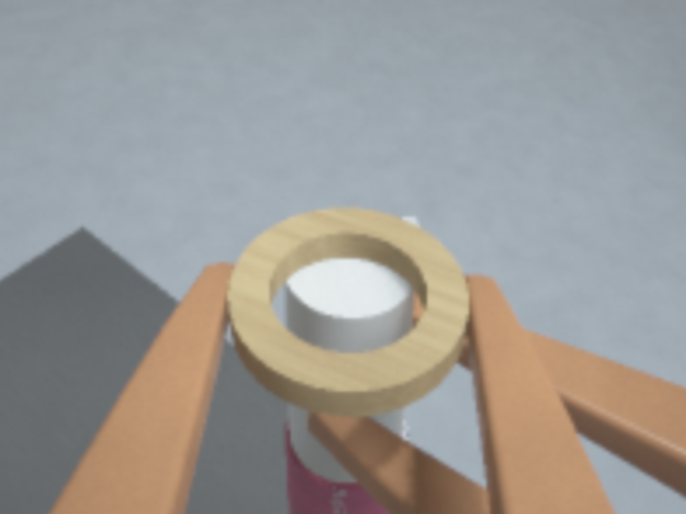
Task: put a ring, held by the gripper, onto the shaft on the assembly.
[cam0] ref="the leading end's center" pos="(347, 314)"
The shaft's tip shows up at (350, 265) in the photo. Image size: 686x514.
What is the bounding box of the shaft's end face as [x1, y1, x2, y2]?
[284, 220, 417, 317]
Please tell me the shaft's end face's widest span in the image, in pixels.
133
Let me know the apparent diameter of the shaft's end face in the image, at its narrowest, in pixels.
97
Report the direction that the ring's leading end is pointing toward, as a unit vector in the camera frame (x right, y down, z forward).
[0.00, 0.85, 0.52]
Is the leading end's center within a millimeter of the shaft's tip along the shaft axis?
Yes
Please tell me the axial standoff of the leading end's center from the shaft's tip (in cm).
0.0
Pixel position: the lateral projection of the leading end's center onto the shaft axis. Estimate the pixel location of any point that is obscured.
(350, 264)
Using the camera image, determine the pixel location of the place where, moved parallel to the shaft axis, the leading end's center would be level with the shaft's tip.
(347, 315)
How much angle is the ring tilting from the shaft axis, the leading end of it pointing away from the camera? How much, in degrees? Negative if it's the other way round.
0.0
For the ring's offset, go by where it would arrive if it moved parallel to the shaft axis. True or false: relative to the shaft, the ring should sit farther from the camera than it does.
True
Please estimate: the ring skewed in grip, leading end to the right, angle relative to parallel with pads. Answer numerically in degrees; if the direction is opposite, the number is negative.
-0.3
